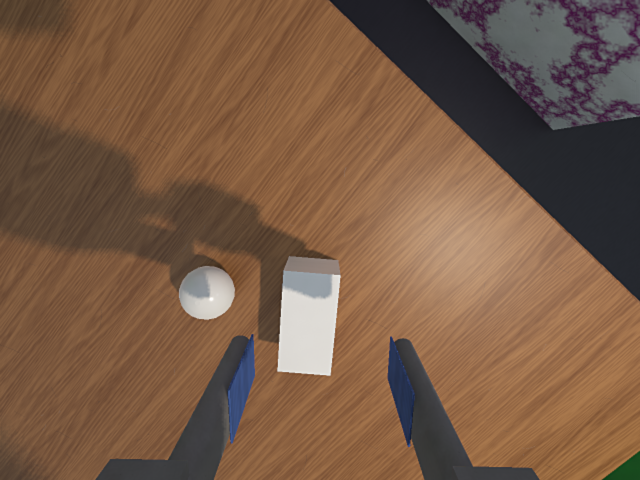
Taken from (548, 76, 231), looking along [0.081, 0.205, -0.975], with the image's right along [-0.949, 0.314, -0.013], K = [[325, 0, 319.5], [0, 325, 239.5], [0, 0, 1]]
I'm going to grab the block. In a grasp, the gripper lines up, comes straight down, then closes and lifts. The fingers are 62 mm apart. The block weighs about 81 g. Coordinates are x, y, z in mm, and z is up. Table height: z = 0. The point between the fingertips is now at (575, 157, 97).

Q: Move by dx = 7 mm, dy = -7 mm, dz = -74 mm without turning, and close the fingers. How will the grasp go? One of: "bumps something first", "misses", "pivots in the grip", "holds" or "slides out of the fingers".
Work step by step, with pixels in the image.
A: Open fingertips: (263, 287) and (354, 288)
Their height above the table: 22 mm
Way in: clear.
The fingers overlap it by 12 mm from their tips.
Width at the pads: 37 mm
Once gripped, the pads press on it head-on.
Weight: about 81 g
Center of mass: (309, 313), 22 mm horizontally from the middle of where it's gripped
The pads can hold that.
Answer: holds

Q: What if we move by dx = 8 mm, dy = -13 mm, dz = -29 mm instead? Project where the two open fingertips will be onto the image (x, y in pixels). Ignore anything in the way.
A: (243, 309) and (357, 311)

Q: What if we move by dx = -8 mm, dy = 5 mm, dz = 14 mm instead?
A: (268, 377) and (415, 380)
